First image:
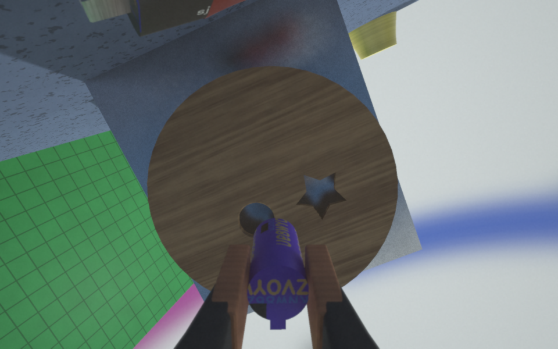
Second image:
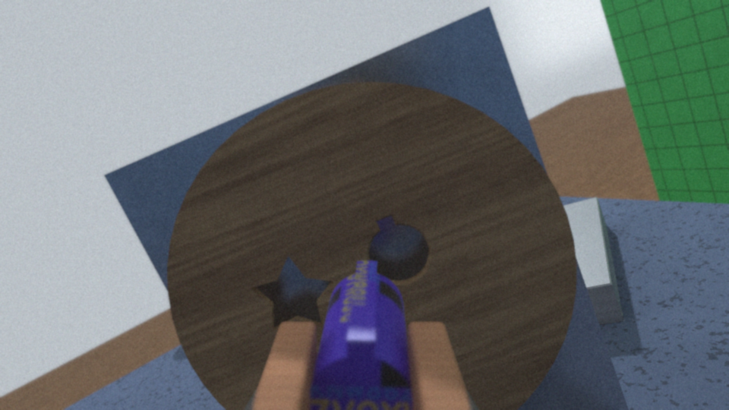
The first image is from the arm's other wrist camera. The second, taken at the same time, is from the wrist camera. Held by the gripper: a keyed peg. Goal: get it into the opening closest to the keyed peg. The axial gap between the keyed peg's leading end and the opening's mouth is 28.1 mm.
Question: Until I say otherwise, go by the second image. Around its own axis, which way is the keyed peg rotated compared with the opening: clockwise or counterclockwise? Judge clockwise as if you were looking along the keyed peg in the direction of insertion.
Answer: Clockwise

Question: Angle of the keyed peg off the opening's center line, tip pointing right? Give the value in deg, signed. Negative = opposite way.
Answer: 2

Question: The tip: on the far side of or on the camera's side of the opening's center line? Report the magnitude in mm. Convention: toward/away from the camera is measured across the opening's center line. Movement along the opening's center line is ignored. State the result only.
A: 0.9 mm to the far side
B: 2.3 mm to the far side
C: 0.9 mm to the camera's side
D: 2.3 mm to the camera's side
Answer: B

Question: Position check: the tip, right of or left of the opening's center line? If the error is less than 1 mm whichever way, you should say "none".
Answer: Left

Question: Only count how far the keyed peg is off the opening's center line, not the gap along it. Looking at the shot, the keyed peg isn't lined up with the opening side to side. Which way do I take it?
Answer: Right

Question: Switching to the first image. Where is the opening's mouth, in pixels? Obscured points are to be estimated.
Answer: (256, 220)

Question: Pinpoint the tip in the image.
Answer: (275, 238)

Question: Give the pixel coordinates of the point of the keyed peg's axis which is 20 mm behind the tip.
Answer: (276, 263)

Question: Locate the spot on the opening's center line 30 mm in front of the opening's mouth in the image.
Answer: (251, 248)

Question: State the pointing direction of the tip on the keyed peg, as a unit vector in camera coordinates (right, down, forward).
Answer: [-0.03, -0.21, 0.98]

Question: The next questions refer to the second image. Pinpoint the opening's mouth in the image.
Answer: (399, 255)

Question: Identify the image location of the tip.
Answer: (366, 306)

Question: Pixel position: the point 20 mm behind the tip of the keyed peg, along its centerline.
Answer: (363, 350)

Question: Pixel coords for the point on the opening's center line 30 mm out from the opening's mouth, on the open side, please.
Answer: (407, 296)

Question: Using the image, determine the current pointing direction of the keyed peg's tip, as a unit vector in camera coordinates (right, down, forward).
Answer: [0.03, -0.24, 0.97]

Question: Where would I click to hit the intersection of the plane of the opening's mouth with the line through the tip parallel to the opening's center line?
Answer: (366, 266)

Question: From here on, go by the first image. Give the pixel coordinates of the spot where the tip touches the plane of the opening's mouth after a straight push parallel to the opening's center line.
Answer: (276, 213)
